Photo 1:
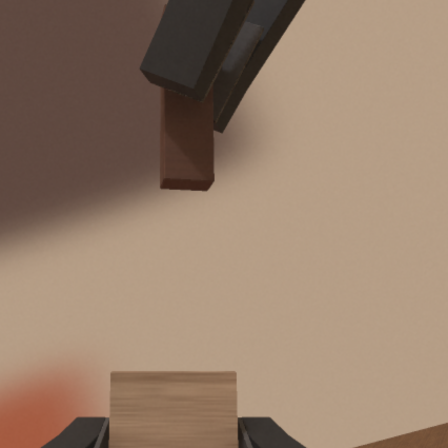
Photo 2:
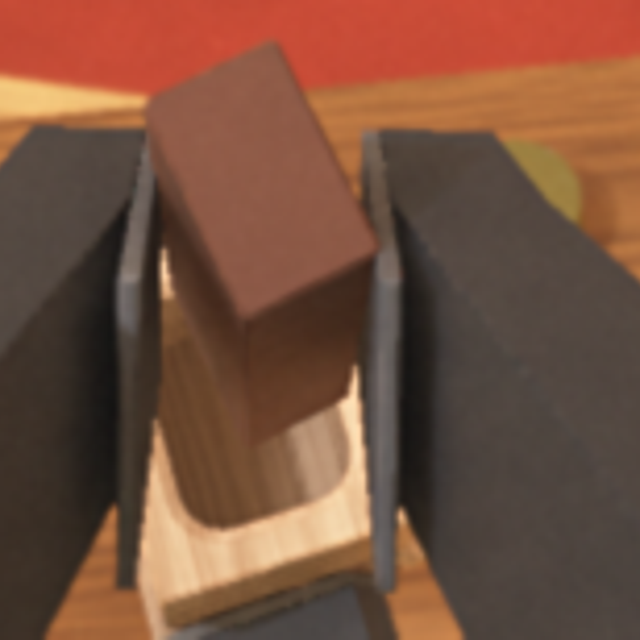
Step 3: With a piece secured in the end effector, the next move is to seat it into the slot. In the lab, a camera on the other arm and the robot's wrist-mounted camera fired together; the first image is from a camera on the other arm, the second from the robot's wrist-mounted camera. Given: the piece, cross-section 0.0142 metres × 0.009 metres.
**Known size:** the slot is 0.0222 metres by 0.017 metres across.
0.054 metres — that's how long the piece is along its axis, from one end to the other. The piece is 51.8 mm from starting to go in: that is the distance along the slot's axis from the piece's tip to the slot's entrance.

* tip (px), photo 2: (258, 337)
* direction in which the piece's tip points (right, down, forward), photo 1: [0.00, 0.97, -0.23]
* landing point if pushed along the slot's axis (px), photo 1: (187, 372)
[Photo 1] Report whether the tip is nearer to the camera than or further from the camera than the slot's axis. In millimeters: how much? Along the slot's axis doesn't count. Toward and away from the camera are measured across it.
0 mm
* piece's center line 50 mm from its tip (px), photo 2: (260, 190)
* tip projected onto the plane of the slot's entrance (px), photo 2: (257, 433)
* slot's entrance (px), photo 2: (243, 395)
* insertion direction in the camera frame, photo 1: [0.00, 0.97, -0.23]
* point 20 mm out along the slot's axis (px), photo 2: (242, 359)
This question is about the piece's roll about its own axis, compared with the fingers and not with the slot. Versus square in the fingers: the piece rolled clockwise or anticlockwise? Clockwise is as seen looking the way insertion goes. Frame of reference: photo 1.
anticlockwise
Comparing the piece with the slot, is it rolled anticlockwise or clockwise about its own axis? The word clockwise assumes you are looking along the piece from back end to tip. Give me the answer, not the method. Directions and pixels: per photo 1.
anticlockwise
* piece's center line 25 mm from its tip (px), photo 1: (186, 103)
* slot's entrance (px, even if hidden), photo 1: (173, 372)
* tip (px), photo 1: (186, 185)
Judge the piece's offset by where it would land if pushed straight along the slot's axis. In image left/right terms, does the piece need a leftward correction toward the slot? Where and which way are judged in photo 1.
Yes
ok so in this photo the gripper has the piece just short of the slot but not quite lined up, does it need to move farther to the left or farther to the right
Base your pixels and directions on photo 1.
farther to the left
